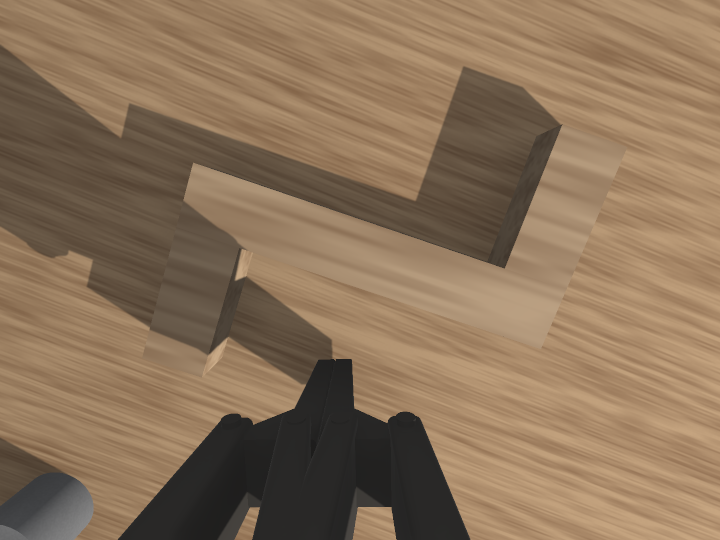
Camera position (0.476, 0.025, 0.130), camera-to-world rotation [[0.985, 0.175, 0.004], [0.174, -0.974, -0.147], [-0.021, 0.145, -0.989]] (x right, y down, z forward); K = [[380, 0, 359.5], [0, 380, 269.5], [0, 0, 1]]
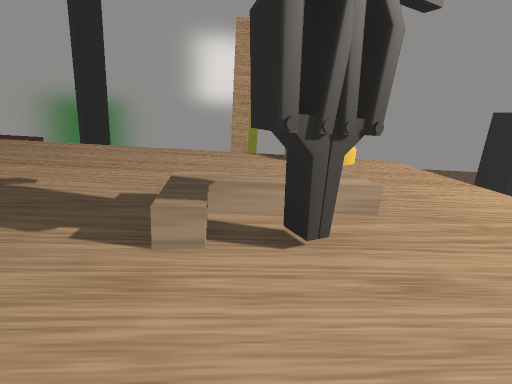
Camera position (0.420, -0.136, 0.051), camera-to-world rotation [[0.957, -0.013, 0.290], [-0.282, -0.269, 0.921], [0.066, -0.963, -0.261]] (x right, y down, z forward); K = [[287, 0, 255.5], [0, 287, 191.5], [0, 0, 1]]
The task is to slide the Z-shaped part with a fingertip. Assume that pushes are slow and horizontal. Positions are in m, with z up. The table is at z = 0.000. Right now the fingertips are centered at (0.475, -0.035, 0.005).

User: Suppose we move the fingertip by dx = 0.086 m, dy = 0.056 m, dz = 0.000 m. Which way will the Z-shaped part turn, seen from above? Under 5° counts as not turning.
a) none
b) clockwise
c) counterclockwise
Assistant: c

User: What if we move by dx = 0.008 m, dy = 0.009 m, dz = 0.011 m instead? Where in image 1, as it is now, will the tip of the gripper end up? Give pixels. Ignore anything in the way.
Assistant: (361, 374)

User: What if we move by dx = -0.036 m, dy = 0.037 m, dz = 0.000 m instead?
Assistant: (248, 259)
